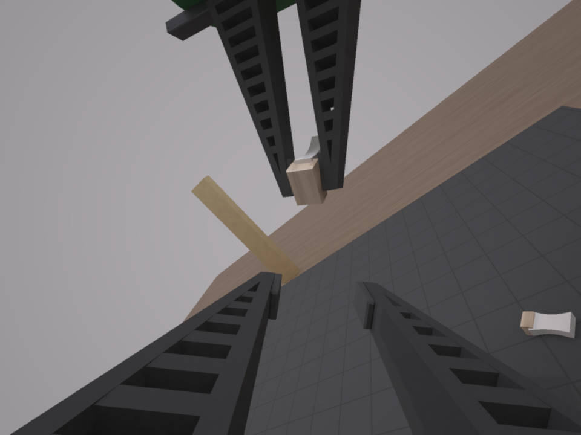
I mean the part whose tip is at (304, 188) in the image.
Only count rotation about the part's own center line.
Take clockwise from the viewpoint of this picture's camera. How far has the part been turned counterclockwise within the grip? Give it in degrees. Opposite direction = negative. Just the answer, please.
-4
